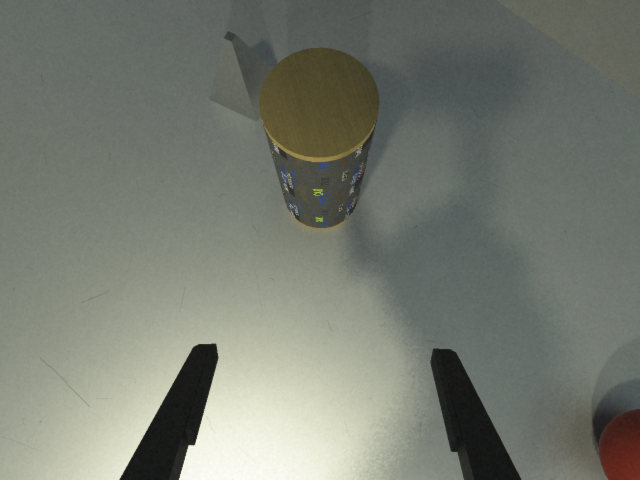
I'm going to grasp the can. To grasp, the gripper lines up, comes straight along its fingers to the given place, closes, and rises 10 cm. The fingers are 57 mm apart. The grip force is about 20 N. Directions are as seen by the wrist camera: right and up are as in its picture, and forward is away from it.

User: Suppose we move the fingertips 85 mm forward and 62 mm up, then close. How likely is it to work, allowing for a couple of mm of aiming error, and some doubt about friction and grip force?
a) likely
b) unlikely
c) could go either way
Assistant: b
